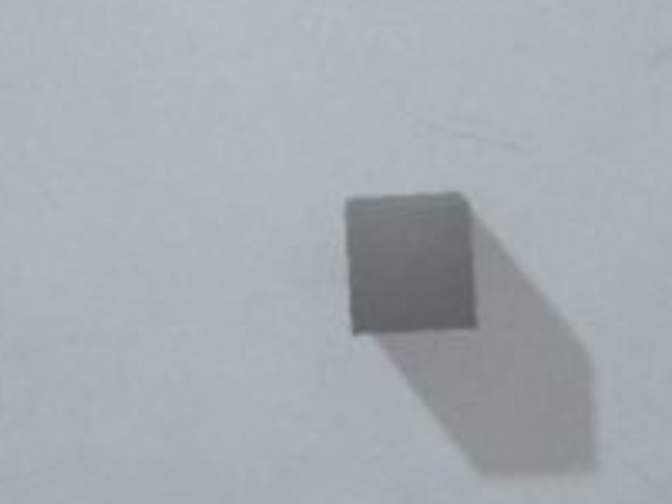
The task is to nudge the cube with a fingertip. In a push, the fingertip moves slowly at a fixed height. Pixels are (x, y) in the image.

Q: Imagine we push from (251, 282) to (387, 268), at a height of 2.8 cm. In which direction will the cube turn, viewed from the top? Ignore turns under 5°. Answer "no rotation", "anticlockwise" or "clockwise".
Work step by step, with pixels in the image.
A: In the image, it goes mostly right.
The center of mass is at (408, 259). Projected to the push's height, it's at (409, 265).
The push's line passes through the center of mass.
Pushing right, through the center of mass, slides it with almost no turn.
Answer: no rotation
